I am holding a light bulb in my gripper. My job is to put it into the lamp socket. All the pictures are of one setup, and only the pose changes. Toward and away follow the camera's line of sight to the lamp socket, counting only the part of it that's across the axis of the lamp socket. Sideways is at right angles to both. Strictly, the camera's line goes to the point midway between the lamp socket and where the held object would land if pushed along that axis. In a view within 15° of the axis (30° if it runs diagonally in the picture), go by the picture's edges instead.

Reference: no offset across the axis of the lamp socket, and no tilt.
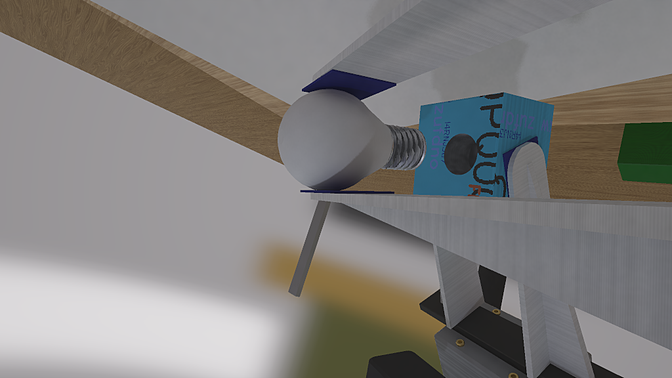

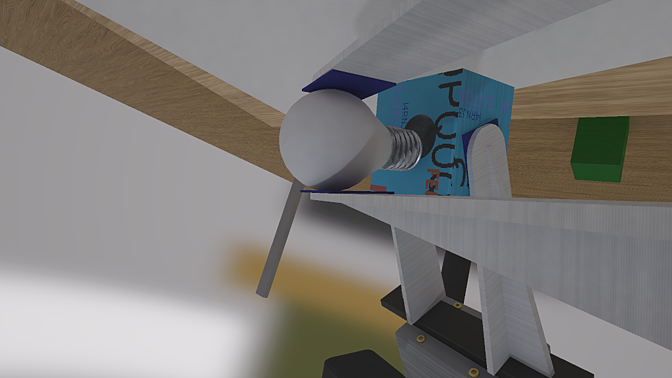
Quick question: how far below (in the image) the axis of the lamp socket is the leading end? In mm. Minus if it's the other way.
6.0

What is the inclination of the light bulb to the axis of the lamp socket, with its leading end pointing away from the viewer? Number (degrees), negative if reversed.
0.0

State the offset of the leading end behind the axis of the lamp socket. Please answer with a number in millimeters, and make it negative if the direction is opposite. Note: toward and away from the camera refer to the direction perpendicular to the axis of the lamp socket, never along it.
0.8

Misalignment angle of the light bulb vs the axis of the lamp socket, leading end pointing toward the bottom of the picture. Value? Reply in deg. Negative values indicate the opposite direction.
0.0

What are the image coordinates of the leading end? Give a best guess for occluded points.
(407, 150)

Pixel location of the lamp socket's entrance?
(418, 136)

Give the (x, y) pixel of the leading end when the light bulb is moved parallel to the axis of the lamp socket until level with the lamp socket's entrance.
(414, 151)

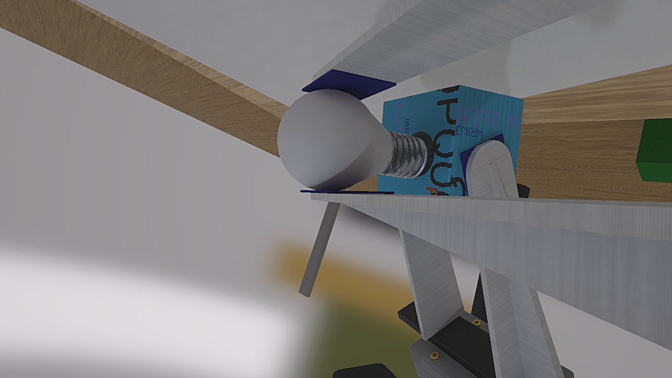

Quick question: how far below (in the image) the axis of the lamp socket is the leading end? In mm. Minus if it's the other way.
1.9

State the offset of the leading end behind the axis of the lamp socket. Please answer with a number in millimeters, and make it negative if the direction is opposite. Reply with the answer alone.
-1.3

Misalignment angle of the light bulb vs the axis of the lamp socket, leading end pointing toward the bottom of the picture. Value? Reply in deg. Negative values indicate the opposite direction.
5.5

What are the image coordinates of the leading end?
(413, 158)

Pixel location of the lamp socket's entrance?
(418, 154)

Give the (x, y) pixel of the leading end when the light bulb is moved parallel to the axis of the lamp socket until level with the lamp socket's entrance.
(420, 158)

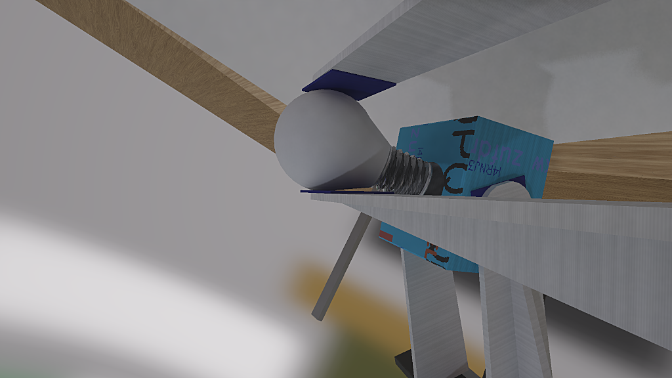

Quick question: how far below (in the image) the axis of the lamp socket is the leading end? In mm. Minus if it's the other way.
-0.3

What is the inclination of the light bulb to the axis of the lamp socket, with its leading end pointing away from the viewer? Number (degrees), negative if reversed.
-13.7

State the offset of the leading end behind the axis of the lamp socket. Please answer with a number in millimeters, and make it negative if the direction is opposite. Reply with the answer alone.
-0.4

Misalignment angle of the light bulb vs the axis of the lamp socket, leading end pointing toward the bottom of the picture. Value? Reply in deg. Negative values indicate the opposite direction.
11.6

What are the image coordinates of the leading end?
(420, 184)

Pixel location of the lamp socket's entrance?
(427, 186)

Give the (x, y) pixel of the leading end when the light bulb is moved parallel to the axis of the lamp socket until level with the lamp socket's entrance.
(428, 185)

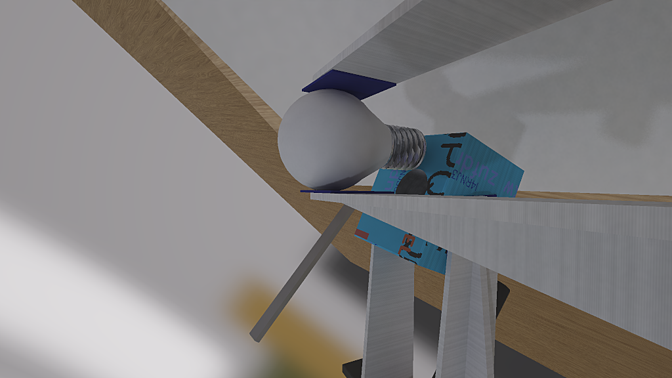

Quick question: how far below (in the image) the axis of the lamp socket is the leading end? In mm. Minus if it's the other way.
-14.5

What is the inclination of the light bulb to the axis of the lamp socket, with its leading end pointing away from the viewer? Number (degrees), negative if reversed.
8.7

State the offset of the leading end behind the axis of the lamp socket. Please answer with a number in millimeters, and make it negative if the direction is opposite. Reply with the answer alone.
5.8

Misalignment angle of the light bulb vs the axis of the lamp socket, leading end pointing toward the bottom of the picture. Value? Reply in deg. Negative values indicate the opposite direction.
-18.4

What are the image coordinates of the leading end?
(412, 149)

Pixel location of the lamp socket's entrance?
(410, 190)

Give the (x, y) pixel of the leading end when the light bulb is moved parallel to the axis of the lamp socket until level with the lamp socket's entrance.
(420, 154)

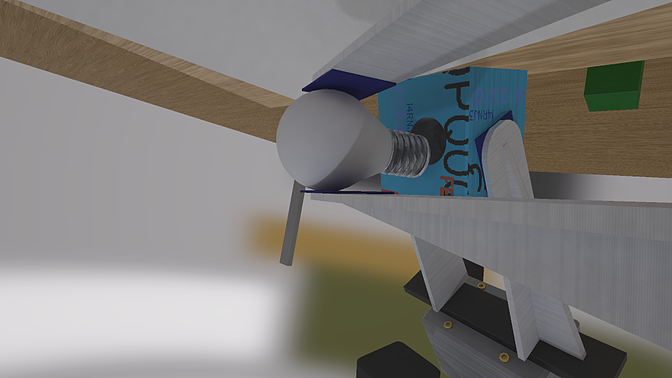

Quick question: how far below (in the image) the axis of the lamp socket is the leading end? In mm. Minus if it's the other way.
5.4

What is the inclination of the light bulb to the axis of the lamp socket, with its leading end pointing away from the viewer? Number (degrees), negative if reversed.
-10.0

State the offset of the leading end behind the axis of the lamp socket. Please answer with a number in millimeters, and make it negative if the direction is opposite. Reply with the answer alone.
3.2

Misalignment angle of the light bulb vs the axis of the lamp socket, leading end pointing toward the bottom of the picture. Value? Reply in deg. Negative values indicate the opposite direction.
14.8

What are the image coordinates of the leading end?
(417, 156)

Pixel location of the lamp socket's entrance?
(426, 141)

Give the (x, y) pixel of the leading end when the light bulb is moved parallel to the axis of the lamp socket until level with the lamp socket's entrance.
(422, 156)
